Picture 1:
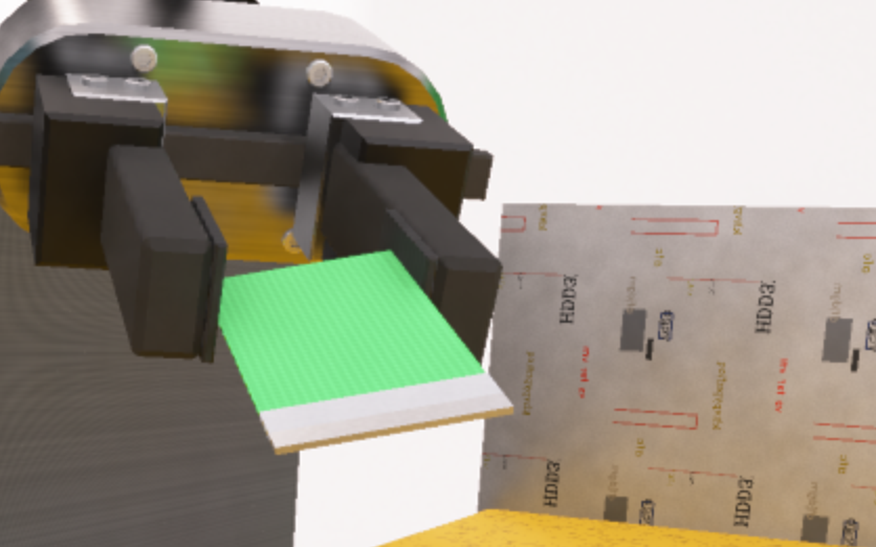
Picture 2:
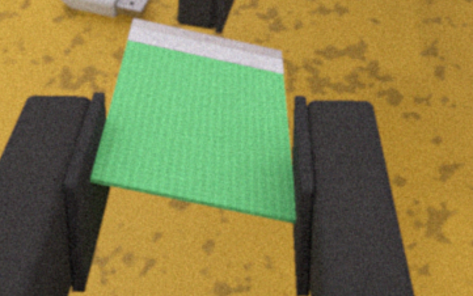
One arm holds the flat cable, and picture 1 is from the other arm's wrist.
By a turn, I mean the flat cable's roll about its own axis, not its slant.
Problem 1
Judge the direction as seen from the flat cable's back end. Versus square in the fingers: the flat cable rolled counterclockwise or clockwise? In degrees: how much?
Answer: Clockwise, 13 deg
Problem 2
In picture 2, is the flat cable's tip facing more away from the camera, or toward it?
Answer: Away
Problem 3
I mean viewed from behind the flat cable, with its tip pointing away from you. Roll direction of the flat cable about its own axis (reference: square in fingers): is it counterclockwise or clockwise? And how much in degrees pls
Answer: Clockwise, 13 deg
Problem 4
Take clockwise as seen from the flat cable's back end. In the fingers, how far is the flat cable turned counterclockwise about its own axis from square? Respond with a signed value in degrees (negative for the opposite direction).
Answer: -13
